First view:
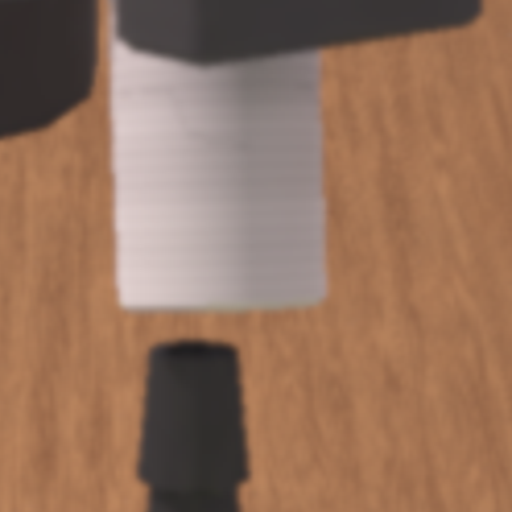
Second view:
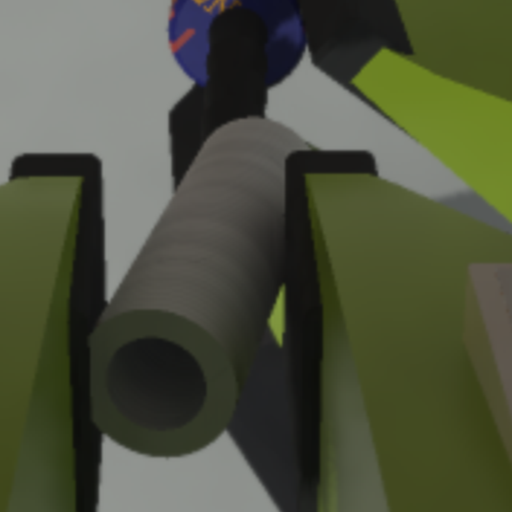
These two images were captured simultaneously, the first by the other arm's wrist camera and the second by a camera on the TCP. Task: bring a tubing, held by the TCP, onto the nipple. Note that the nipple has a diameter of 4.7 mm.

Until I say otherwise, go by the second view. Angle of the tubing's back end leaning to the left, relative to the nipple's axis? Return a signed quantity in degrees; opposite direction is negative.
10
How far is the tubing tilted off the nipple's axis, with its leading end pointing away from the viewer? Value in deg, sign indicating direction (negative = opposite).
6
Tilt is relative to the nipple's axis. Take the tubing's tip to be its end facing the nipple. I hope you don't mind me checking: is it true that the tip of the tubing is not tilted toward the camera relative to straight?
Yes
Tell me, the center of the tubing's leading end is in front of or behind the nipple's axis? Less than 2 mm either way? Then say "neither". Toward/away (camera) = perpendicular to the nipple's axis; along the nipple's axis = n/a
neither
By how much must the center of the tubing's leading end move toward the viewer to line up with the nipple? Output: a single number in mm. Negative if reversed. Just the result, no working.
0
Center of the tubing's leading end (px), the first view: (222, 307)
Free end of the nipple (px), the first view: (193, 350)
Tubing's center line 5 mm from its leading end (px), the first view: (218, 180)
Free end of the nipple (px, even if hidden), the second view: (233, 161)
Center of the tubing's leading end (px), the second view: (258, 174)
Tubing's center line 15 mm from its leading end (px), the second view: (212, 267)
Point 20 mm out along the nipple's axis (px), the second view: (227, 321)
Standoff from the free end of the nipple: 2 mm
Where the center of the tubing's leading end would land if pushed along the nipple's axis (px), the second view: (258, 160)
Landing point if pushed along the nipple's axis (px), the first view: (222, 358)
